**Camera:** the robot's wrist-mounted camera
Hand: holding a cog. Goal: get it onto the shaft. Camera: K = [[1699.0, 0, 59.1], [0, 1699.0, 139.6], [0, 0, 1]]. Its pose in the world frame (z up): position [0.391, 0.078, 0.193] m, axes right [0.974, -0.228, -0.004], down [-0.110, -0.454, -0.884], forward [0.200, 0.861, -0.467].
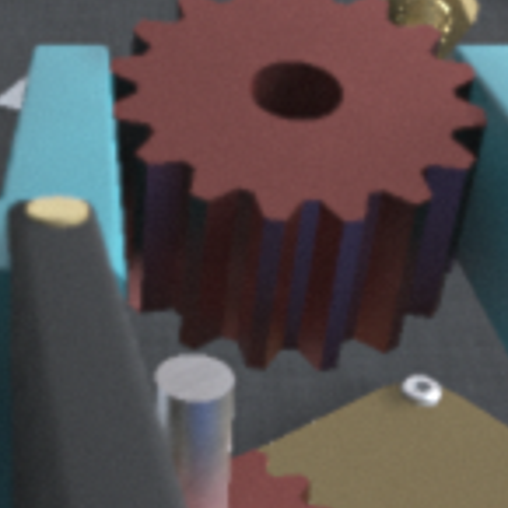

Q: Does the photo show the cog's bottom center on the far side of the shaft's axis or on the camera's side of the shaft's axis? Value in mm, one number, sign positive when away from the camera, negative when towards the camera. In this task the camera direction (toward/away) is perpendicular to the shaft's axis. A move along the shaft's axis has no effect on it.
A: -3
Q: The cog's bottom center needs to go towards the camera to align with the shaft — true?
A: No
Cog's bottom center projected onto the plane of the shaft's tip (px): [265, 399]
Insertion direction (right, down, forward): [0.00, 0.88, 0.47]
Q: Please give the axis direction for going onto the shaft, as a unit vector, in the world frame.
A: [0.00, 0.00, -1.00]
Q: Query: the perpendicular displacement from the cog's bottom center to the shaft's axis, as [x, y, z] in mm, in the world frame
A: [-6.6, 5.8, 0.0]
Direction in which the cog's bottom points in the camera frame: [-0.01, 0.75, 0.66]
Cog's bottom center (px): [276, 239]
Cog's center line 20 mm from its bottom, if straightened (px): [287, 71]
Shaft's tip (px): [194, 377]
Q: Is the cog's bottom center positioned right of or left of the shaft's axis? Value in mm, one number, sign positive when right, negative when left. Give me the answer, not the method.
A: 8
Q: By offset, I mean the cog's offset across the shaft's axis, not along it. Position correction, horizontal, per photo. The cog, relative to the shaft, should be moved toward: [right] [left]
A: Left
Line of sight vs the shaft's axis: 54°
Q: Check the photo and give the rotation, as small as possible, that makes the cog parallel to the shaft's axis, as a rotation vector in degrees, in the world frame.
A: [-14, 2, 0]
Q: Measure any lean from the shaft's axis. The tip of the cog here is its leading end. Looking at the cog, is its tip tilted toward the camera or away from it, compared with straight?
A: away
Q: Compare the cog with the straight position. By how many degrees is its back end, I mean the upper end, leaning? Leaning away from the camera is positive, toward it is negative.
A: -14°
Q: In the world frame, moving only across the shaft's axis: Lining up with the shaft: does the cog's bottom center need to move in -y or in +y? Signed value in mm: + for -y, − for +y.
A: -6
